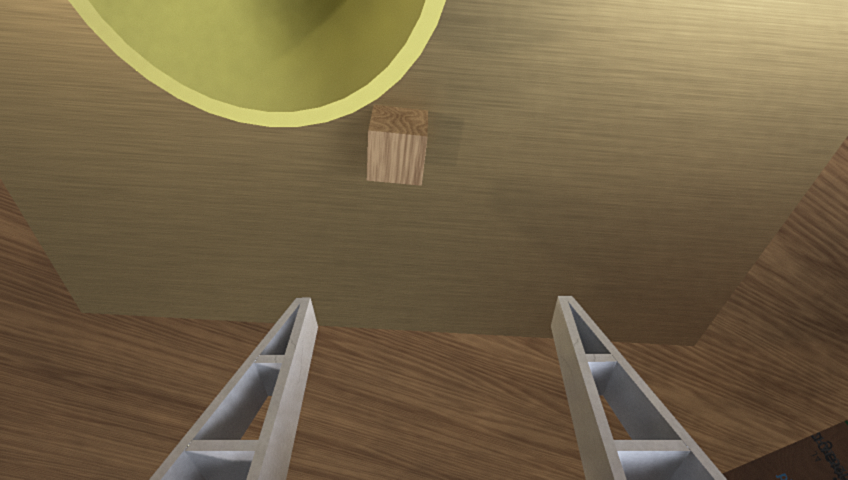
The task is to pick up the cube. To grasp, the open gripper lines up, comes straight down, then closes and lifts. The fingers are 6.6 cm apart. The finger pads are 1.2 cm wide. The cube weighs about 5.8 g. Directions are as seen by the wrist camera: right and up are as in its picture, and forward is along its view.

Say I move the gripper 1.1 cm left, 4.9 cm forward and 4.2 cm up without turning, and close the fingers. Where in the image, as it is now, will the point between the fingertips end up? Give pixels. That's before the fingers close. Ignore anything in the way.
(403, 182)

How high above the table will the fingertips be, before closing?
2.5 cm

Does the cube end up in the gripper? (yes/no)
no

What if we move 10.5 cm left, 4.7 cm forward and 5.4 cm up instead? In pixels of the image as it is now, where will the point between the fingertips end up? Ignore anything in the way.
(151, 149)

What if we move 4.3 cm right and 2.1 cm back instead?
(621, 325)

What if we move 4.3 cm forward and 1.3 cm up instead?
(431, 258)
